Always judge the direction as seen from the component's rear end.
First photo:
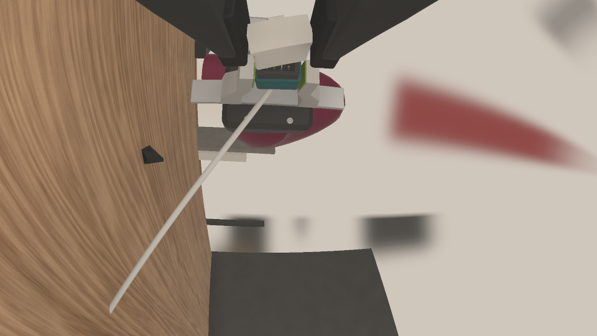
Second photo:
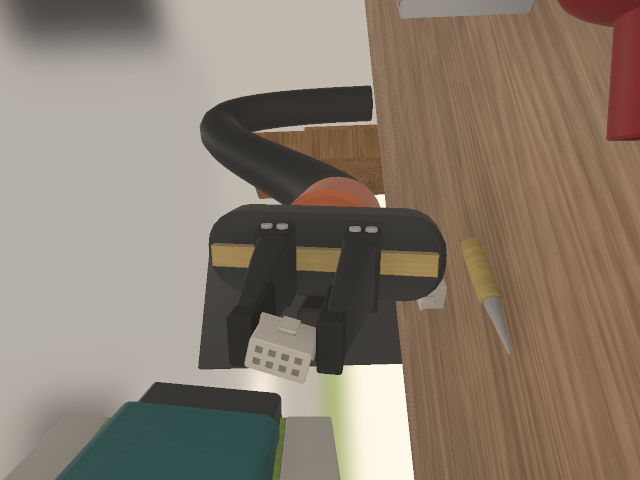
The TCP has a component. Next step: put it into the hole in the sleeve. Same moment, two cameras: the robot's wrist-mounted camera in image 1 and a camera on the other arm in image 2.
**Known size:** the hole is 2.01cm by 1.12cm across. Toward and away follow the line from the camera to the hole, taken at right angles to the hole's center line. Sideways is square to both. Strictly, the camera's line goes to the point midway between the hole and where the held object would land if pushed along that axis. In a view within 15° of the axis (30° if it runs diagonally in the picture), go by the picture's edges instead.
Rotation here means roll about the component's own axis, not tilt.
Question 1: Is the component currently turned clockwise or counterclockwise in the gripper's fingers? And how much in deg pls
14° counterclockwise

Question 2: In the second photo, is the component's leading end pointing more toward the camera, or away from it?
Toward
